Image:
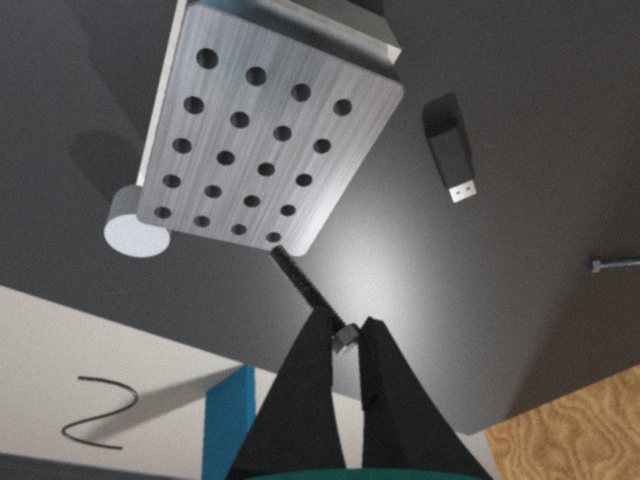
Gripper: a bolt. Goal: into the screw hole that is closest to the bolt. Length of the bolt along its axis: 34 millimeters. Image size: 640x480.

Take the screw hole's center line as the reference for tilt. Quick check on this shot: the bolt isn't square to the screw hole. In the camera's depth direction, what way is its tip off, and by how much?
Toward the camera, 13°
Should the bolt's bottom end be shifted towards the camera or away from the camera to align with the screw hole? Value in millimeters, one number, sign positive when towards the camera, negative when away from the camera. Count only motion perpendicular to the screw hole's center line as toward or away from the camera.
0
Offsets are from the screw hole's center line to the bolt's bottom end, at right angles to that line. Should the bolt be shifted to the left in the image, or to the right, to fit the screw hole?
It should be shifted to the left.
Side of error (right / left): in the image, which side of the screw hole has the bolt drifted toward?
Right
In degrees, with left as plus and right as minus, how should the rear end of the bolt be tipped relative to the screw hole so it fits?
+32°
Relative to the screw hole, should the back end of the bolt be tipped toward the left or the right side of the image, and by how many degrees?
Toward the left side, 32 degrees
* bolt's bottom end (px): (275, 250)
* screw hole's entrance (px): (266, 169)
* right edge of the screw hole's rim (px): (275, 169)
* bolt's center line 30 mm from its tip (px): (341, 332)
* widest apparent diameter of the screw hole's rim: 18 px
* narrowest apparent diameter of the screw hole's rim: 14 px
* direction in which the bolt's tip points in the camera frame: [-0.61, -0.70, 0.36]
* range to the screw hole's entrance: 15.7 cm
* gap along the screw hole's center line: 36 mm
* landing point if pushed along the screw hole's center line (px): (269, 170)
